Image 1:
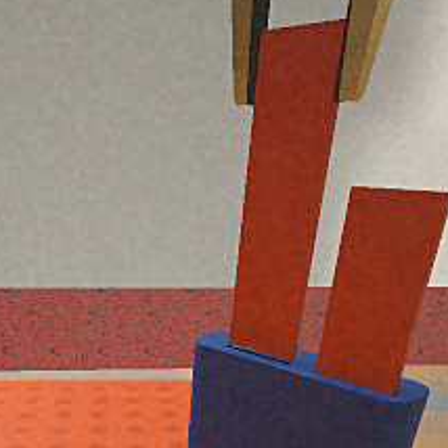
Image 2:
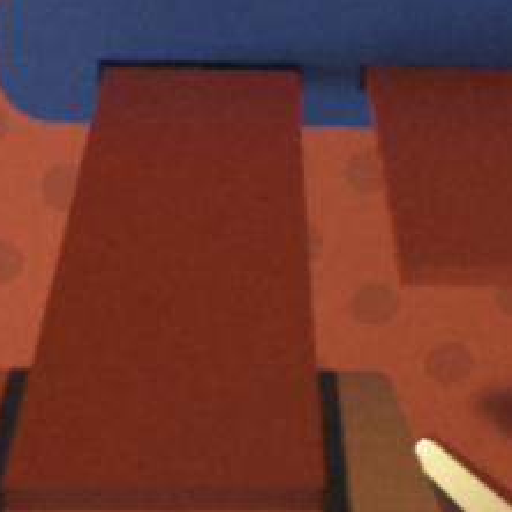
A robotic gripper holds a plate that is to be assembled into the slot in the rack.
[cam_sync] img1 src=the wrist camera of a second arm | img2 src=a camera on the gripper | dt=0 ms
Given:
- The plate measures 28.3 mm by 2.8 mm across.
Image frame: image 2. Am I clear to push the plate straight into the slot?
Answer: Yes. It's lined up and straight, so push it straight in.
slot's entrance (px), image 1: (259, 353)
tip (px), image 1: (260, 350)
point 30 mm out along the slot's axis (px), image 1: (271, 268)
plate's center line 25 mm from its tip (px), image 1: (270, 280)
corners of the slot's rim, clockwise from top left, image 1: (226, 345), (232, 344), (295, 362), (289, 364)
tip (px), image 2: (201, 77)
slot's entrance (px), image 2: (200, 75)
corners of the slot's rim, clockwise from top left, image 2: (101, 62), (299, 66), (298, 88), (101, 84)
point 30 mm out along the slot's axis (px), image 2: (192, 167)
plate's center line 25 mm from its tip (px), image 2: (194, 152)
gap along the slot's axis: 0.0011 m
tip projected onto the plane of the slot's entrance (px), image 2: (201, 74)
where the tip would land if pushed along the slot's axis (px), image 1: (260, 353)

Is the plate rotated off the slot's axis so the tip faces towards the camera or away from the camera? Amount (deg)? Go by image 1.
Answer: 0 degrees

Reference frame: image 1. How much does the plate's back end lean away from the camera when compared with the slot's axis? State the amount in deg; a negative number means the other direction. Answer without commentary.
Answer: 0

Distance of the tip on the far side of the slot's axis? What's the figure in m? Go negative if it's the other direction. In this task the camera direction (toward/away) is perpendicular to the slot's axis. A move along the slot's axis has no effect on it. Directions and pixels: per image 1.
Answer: +0.0001
